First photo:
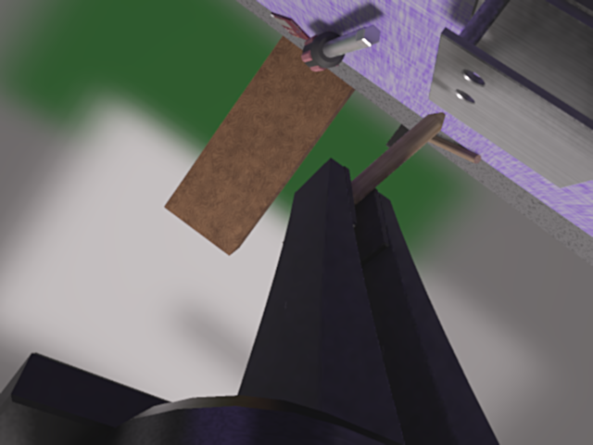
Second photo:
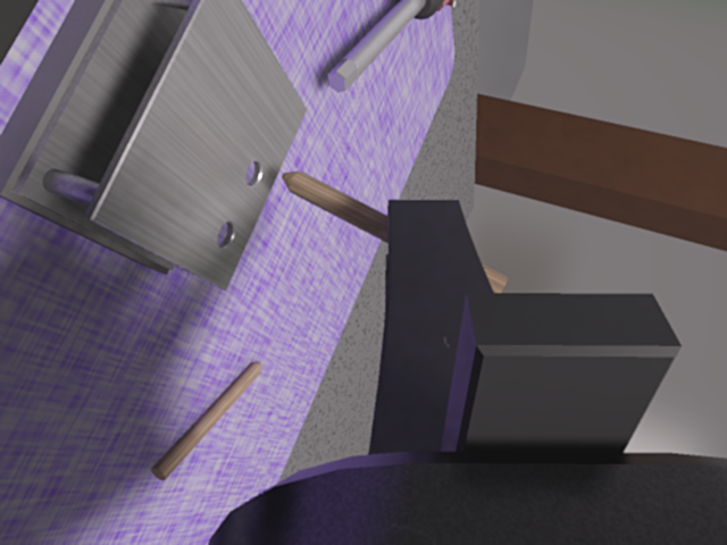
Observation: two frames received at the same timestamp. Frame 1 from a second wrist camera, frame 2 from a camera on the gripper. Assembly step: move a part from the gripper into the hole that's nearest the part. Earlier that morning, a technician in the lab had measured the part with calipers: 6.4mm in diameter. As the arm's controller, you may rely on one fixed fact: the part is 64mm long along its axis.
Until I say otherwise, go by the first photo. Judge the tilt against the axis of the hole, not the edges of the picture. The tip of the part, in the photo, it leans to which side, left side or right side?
right
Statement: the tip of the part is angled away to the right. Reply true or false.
true
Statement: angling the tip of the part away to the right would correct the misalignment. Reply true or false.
false
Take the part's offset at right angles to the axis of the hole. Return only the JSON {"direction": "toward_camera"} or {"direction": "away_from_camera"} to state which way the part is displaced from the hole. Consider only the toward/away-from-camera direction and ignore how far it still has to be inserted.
{"direction": "away_from_camera"}
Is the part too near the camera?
No
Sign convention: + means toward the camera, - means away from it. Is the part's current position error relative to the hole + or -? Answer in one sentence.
The error is -.
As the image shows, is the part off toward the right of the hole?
No
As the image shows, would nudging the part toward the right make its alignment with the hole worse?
No
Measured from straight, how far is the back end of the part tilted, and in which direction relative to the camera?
6.8°, toward the camera
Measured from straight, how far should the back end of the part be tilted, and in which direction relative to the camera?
6.8°, away from the camera
